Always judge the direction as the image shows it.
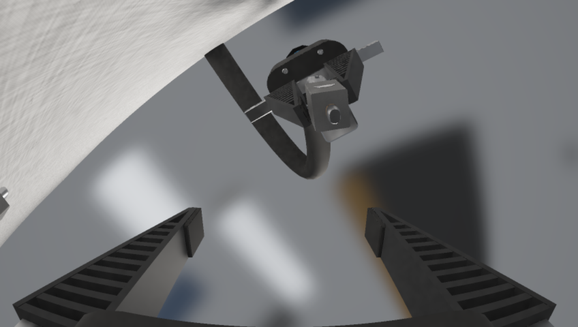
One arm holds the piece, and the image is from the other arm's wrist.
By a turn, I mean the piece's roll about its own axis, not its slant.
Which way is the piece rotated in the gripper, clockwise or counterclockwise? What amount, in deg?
Clockwise, 21.0°

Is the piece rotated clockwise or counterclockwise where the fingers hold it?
Clockwise
